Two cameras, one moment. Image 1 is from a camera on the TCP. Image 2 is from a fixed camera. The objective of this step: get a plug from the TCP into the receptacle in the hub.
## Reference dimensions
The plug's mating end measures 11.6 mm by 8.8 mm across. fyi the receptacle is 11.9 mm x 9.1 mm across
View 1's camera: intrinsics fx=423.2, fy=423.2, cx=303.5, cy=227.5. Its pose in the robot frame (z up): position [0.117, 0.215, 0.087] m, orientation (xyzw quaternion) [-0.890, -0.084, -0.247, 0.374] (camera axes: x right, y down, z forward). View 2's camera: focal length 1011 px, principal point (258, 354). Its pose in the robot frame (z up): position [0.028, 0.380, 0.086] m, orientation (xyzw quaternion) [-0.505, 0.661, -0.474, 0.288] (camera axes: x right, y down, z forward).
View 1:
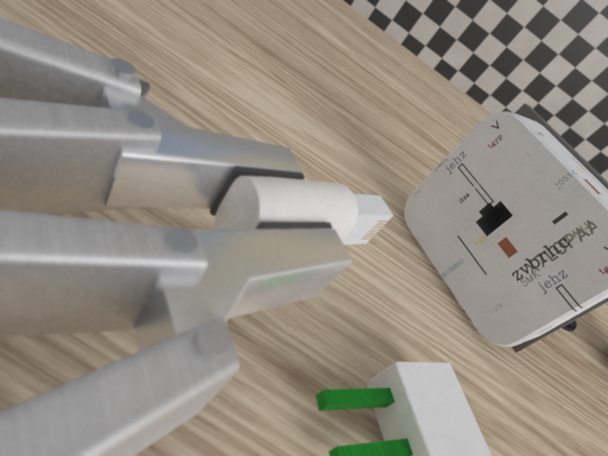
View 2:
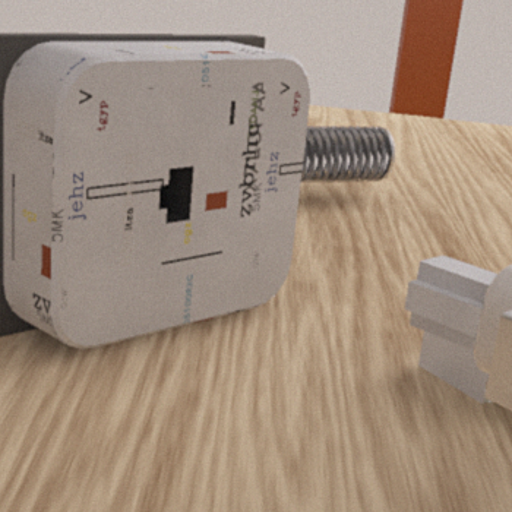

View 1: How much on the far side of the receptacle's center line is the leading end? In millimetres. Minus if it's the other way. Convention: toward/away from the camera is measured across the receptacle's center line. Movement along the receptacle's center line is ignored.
0

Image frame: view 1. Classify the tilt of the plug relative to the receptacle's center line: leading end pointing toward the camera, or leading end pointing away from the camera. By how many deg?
0.0°

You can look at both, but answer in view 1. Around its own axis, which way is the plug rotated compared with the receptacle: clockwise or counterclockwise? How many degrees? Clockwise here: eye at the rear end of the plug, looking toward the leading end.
0.0°
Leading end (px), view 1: (373, 220)
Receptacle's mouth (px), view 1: (493, 218)
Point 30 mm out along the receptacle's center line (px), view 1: (448, 217)
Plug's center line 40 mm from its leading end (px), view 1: (241, 218)
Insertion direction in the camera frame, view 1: [0.76, 0.00, 0.65]
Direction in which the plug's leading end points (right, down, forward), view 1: [0.76, 0.00, 0.65]
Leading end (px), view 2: (425, 289)
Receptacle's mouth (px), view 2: (179, 194)
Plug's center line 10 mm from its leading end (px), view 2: (473, 307)
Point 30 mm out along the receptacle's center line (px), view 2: (280, 231)
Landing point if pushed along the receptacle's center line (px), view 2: (181, 199)
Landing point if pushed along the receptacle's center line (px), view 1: (492, 221)
